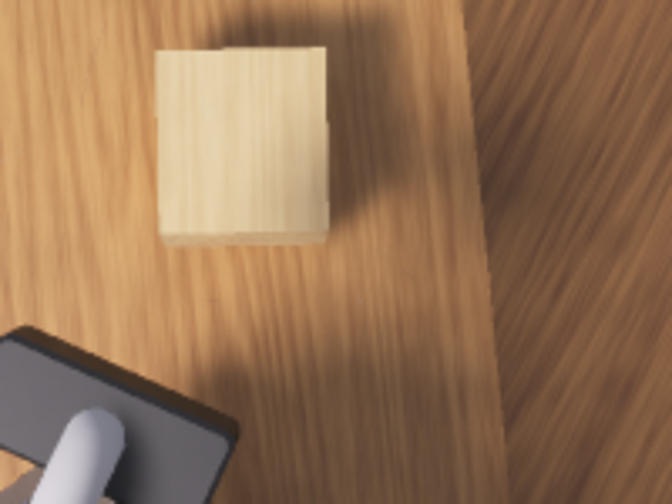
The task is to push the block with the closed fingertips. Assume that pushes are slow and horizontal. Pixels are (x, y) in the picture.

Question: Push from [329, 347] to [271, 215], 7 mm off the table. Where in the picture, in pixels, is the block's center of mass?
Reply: [242, 150]

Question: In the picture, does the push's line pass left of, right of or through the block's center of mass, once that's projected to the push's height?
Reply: Through it

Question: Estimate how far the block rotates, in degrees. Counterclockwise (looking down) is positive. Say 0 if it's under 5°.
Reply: 0
